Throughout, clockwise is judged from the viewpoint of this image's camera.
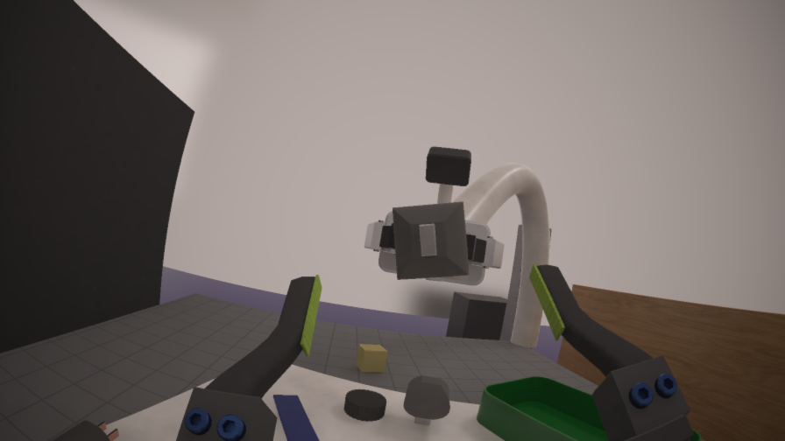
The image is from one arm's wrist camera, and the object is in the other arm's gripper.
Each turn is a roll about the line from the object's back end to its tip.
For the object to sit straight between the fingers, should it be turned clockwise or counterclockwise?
Clockwise
